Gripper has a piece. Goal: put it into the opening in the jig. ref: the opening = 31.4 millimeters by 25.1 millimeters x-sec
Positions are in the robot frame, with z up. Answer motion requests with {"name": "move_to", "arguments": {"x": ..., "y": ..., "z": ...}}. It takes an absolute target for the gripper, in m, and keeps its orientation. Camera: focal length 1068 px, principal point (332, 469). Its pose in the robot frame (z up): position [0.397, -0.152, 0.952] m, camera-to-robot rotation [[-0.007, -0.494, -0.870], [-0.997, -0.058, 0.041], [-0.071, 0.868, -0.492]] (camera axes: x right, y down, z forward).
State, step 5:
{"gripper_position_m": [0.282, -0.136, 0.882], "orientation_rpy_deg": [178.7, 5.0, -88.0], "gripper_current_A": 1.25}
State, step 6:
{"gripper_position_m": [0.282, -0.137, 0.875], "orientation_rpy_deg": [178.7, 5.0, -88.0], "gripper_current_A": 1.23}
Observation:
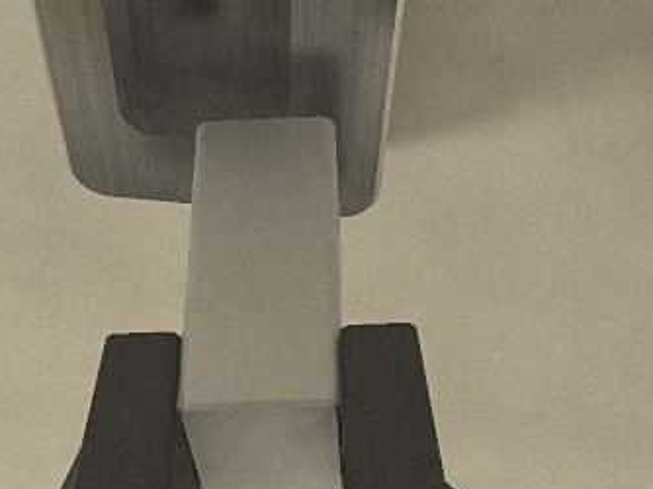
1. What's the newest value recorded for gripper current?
1.23 A
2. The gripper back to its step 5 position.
{"name": "move_to", "arguments": {"x": 0.282, "y": -0.136, "z": 0.882}}
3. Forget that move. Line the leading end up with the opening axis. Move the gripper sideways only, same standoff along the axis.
{"name": "move_to", "arguments": {"x": 0.299, "y": -0.127, "z": 0.875}}
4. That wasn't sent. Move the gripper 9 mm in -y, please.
{"name": "move_to", "arguments": {"x": 0.282, "y": -0.146, "z": 0.875}}
